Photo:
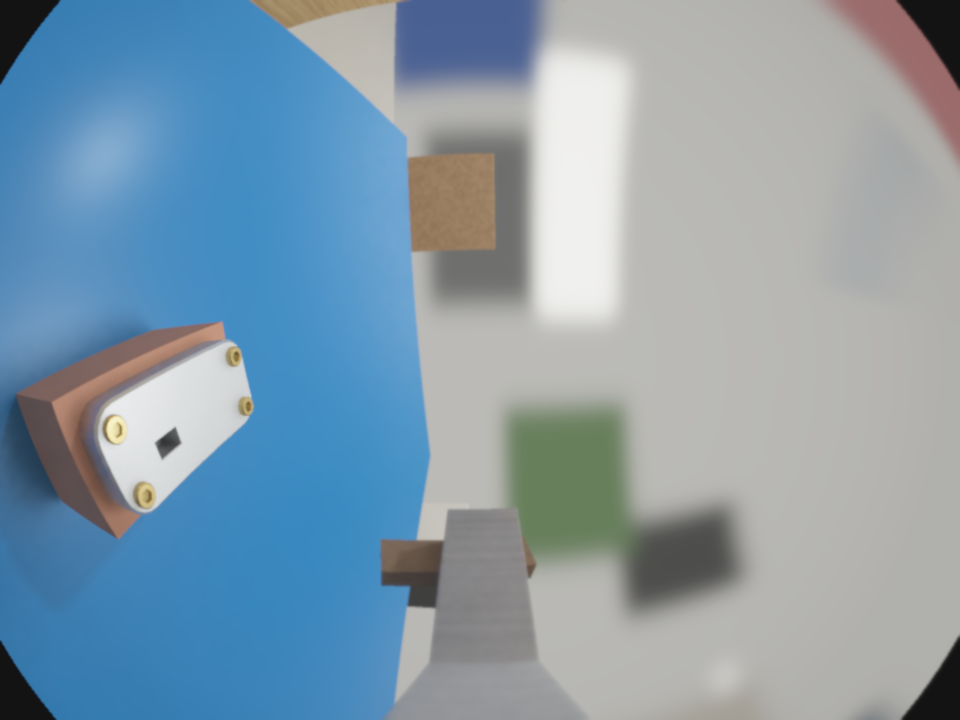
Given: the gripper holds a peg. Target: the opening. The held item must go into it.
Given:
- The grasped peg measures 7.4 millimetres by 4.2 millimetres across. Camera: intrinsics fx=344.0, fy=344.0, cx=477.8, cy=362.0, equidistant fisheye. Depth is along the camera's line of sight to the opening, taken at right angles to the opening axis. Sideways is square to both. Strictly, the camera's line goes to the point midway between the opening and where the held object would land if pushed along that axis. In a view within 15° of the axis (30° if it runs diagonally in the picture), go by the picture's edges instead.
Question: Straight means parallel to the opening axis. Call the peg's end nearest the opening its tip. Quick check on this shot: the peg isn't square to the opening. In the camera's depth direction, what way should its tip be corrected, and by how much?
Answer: Away from the camera, 17°

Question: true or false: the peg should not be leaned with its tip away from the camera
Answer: false

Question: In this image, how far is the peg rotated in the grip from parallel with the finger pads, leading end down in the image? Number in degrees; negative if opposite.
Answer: -11
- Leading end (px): (380, 562)
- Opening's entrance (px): (168, 443)
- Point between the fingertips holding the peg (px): (482, 549)
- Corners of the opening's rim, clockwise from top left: (155, 442), (175, 427), (181, 443), (162, 459)
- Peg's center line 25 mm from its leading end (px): (520, 557)
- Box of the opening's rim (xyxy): [155, 427, 181, 459]
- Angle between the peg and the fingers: 102 deg
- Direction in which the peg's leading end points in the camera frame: [-0.96, -0.09, -0.26]
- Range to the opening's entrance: 9.2 cm
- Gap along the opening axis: 55 mm
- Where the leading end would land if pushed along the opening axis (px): (165, 513)
